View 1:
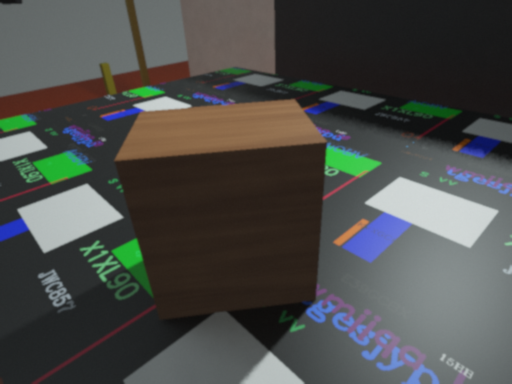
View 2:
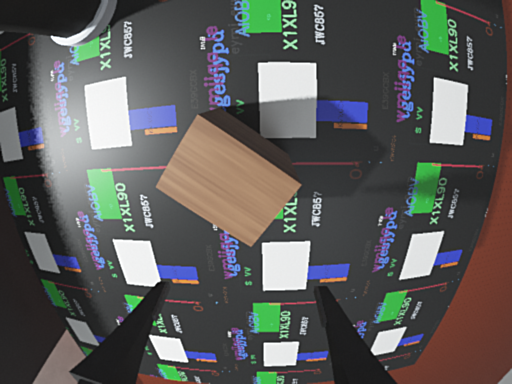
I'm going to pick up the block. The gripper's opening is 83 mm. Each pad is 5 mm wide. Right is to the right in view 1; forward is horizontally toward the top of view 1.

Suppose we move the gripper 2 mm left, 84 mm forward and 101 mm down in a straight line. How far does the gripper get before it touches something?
All the way
